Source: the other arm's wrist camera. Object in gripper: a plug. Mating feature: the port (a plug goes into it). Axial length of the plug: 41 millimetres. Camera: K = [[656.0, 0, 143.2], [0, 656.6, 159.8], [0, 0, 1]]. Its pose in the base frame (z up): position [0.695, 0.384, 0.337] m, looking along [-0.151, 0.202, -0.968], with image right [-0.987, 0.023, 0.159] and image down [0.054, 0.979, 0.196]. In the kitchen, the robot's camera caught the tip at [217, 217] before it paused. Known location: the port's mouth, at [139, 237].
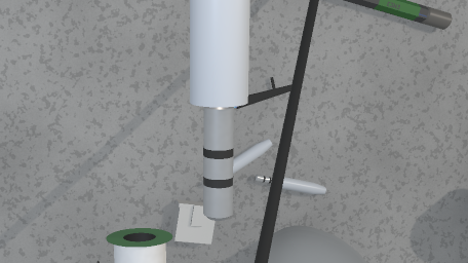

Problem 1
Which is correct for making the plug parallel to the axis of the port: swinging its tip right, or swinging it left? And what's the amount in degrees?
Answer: Right, 0.7°
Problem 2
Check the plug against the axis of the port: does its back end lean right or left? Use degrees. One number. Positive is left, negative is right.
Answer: -0.7
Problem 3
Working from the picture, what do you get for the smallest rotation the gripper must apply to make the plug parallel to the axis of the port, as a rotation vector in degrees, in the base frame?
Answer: [5, 0, 0]
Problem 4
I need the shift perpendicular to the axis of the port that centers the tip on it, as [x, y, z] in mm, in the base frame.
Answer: [9.1, 0.1, -3.8]
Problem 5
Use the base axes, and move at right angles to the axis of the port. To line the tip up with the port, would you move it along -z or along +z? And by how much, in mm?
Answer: -z, 3.8 mm
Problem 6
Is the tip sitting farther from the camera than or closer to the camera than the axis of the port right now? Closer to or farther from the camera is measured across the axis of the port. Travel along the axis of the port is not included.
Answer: Closer
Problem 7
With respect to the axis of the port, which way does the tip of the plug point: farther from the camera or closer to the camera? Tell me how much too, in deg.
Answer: Farther, 5.0°
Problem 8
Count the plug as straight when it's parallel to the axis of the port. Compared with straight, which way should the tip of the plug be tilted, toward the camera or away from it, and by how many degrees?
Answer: Toward the camera, 5.0°
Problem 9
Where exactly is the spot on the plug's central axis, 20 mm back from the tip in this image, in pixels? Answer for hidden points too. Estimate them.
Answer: [219, 49]
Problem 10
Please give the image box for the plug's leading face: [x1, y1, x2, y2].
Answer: [207, 214, 228, 220]
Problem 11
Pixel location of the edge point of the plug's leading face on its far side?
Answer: [217, 214]
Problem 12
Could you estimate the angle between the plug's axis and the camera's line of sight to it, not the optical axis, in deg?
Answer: 70.4°
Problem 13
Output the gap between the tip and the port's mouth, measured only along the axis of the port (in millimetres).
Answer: 2.9 mm
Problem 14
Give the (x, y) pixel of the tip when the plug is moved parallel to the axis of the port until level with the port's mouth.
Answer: [218, 240]
